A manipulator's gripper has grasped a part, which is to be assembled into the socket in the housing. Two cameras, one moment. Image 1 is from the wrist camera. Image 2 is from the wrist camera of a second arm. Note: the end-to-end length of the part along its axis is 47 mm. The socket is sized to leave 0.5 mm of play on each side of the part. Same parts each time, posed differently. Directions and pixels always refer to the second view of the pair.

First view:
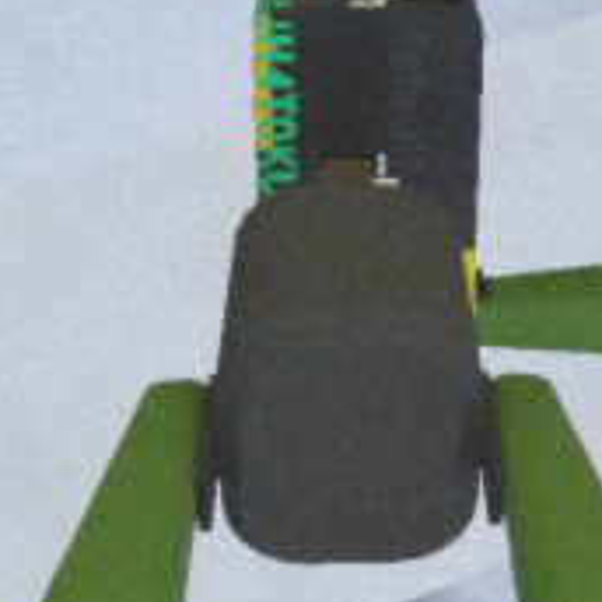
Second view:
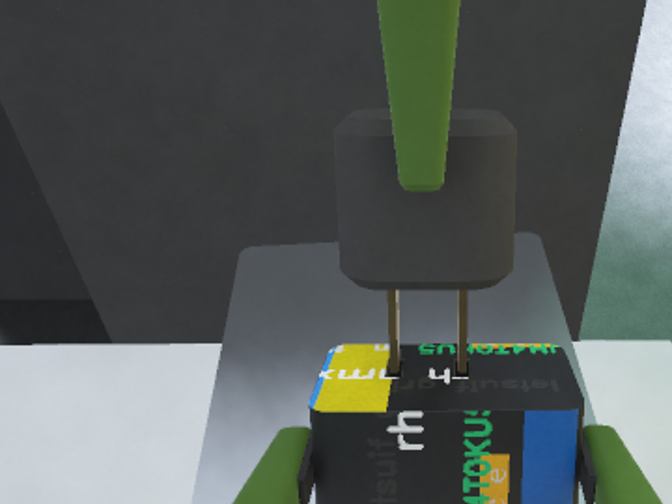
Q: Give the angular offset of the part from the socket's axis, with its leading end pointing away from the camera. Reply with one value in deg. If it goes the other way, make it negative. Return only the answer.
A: 0
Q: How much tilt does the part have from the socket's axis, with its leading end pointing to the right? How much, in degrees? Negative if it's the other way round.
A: 0
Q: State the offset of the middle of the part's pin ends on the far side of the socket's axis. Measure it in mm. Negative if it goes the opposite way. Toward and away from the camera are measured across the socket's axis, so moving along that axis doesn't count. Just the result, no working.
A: 0.0

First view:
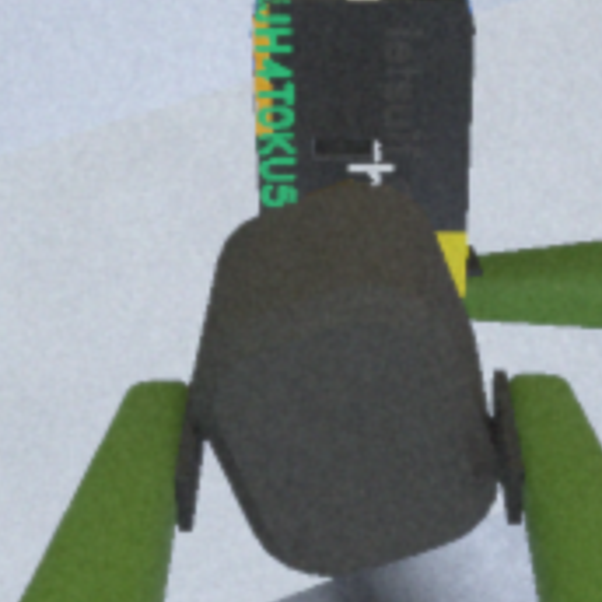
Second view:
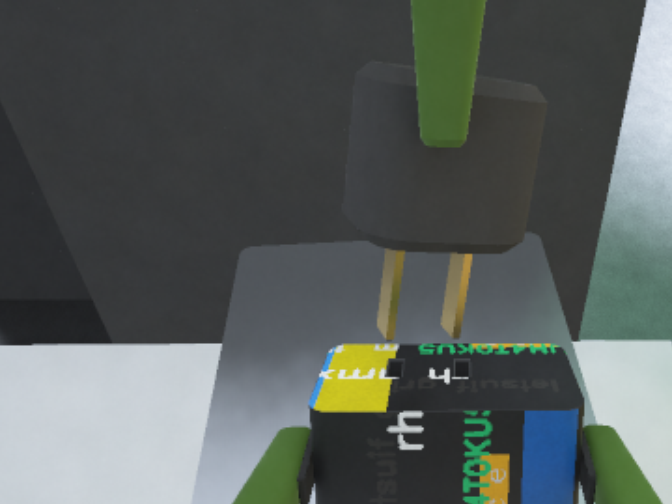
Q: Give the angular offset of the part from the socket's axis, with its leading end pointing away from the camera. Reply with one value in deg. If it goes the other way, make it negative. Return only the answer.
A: 0
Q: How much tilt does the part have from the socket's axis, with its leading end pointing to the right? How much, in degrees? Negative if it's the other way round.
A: -8
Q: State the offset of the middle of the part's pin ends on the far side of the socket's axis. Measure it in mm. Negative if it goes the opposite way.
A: -0.5

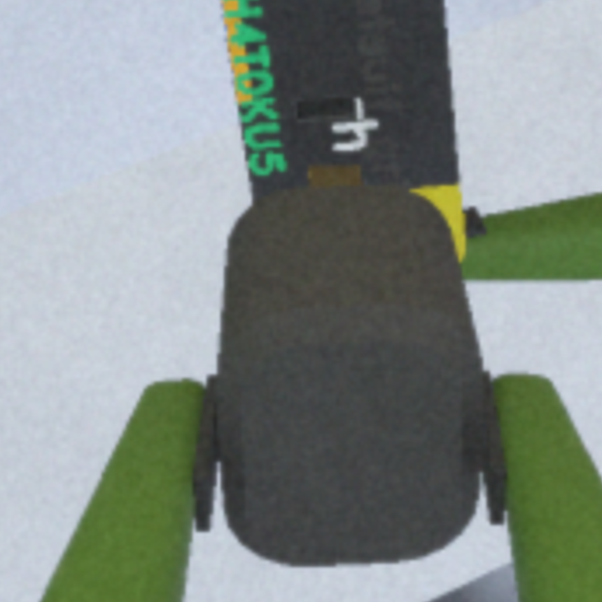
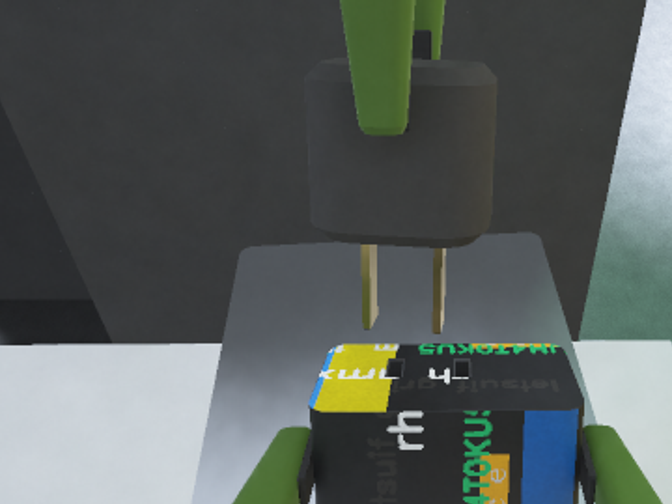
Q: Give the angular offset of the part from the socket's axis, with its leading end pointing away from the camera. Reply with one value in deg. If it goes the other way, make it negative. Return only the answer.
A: 3
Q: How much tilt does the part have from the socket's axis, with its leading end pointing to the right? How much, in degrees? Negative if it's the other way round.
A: -1

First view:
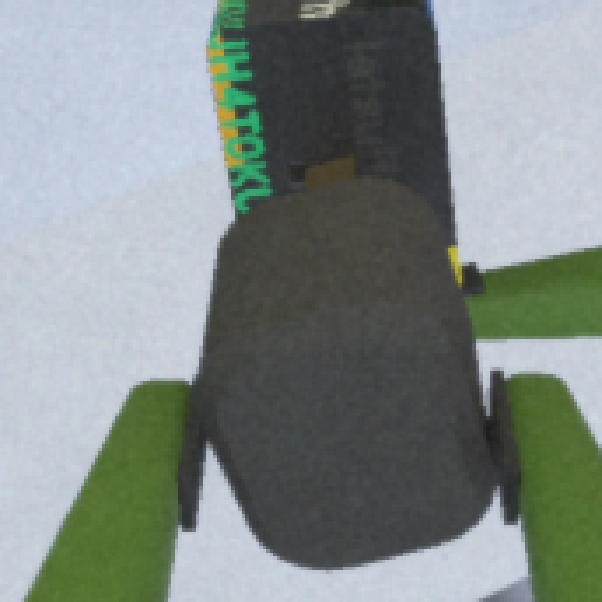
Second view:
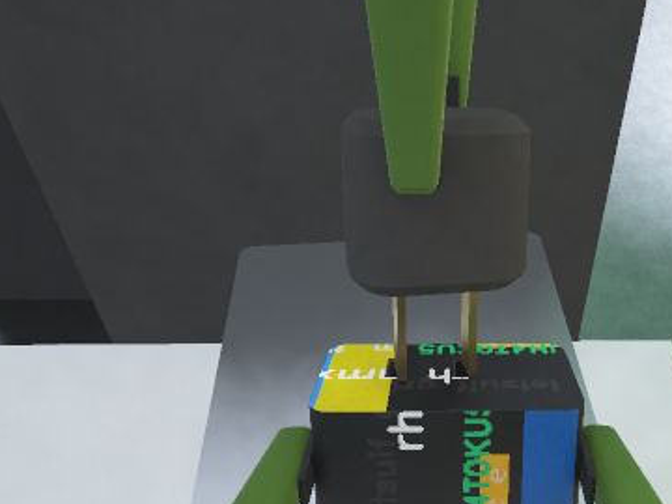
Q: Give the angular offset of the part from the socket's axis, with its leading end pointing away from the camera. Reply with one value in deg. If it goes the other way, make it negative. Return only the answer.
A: 0
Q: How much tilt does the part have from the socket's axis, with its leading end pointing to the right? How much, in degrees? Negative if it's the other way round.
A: 0
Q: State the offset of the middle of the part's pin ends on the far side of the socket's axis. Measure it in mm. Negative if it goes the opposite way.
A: -3.1

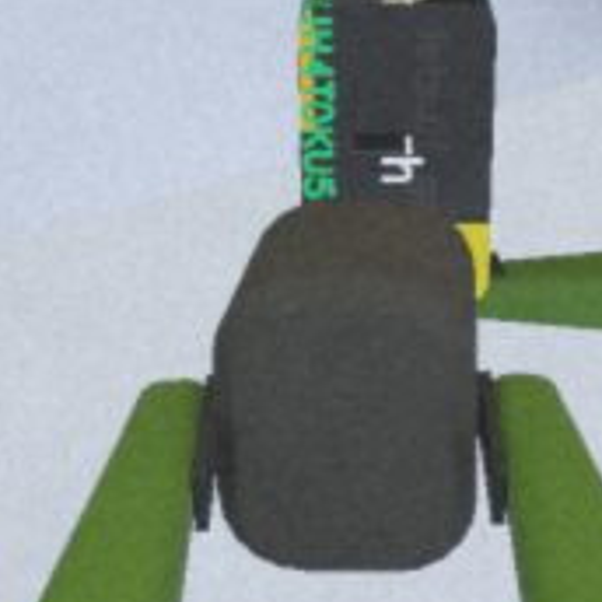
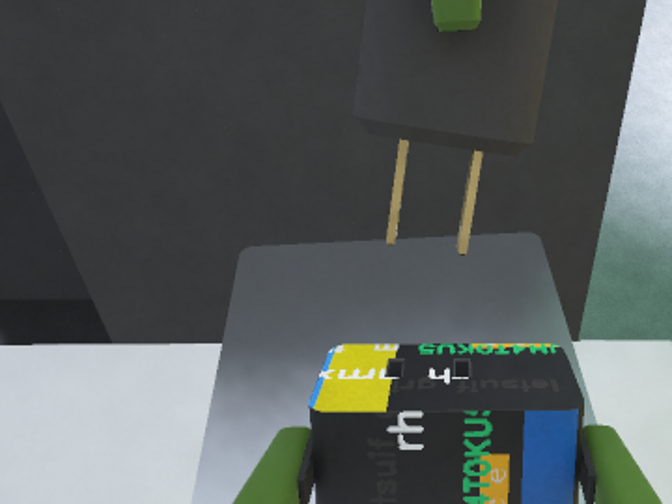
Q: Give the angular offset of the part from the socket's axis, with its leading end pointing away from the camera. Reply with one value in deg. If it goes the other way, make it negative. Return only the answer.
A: -4
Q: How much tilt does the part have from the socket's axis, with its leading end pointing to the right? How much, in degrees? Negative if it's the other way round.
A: -9
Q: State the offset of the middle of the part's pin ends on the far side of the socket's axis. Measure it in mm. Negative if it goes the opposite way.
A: 0.2

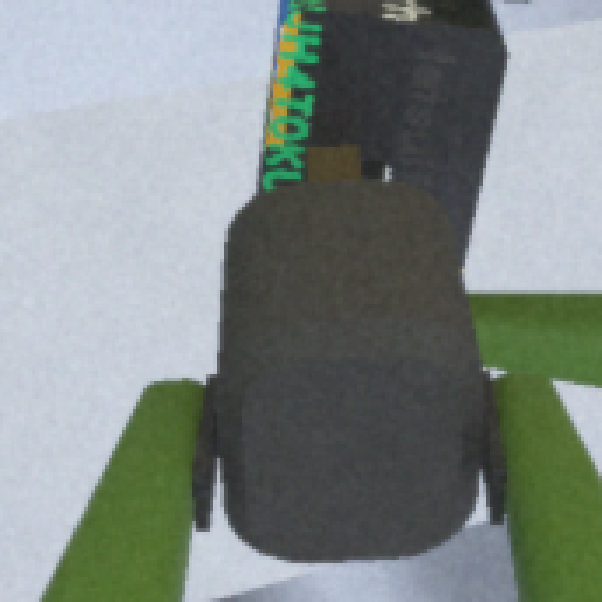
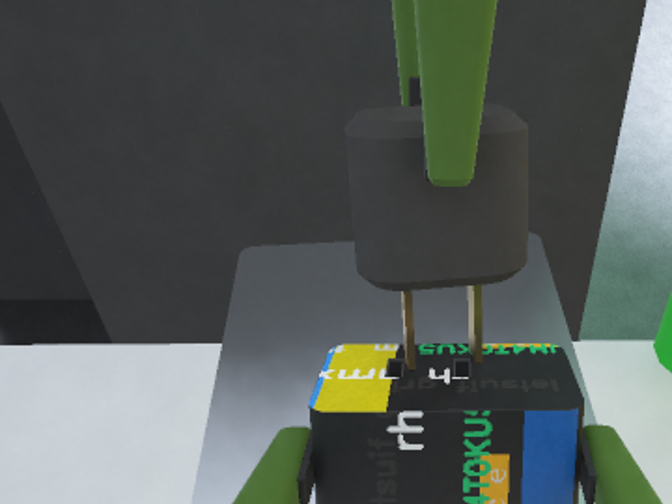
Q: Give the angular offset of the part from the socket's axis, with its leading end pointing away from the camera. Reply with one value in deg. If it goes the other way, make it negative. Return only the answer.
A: 2
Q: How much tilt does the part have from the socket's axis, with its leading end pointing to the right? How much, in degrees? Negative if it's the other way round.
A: 2
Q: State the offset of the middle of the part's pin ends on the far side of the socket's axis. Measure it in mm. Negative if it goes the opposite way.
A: 2.0
